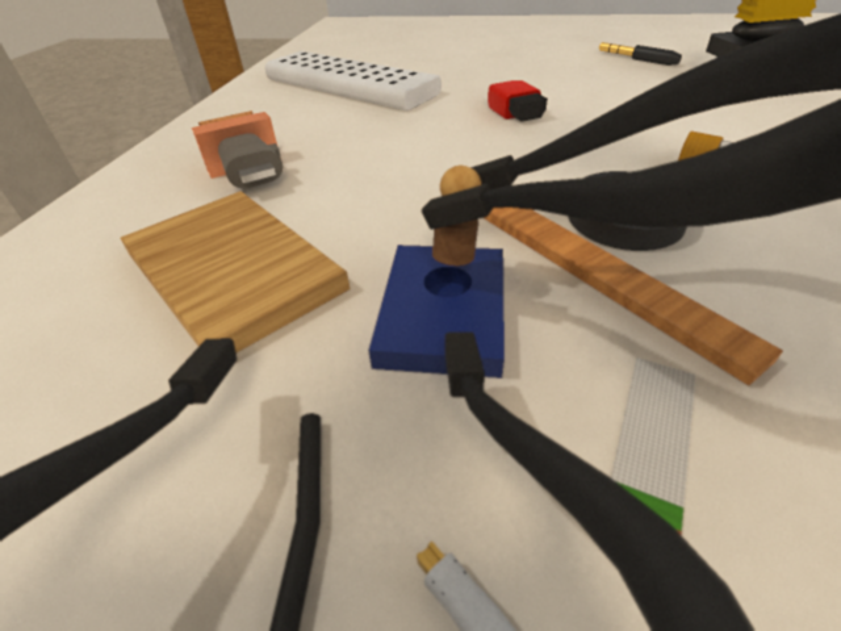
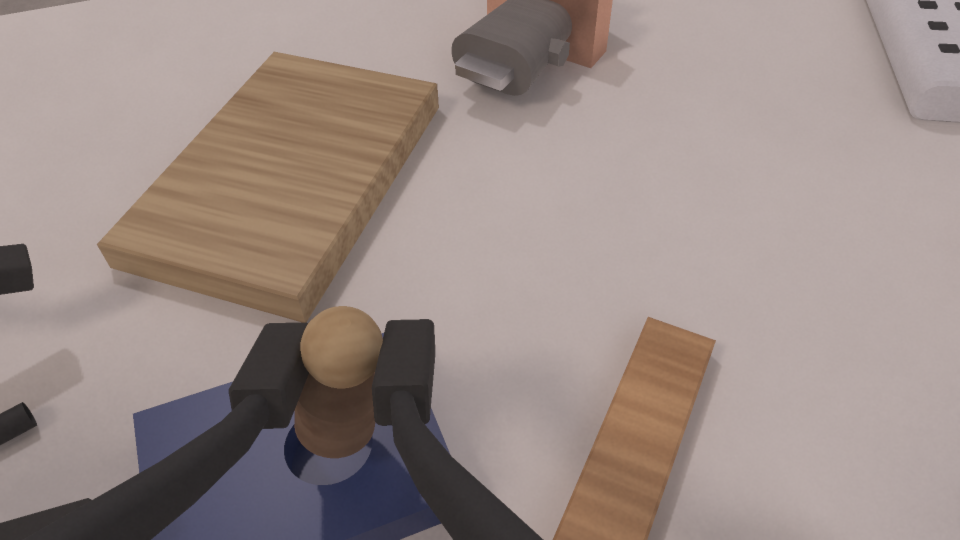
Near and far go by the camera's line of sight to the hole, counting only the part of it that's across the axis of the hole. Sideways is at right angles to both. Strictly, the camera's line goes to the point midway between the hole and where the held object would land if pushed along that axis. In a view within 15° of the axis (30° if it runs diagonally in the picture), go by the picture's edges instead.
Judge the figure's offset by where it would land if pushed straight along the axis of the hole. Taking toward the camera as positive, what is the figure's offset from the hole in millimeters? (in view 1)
-2.2 mm

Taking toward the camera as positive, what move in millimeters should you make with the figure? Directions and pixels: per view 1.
2.2 mm

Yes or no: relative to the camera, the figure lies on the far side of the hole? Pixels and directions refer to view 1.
Yes

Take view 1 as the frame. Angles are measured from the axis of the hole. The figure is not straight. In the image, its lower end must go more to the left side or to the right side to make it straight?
right

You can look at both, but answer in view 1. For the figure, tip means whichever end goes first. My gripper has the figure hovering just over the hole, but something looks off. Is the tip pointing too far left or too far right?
Too far left.

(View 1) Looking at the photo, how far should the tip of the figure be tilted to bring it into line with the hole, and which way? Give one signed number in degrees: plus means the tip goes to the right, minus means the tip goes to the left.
5.0°

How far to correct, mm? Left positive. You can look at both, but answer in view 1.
1.8 mm

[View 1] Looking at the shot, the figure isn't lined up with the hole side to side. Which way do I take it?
Left

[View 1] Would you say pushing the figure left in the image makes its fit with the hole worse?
No

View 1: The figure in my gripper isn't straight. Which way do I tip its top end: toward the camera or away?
Toward the camera.

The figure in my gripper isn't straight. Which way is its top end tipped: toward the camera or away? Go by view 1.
Away from the camera.

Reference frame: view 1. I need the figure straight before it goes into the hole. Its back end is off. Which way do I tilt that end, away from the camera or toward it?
Toward the camera.
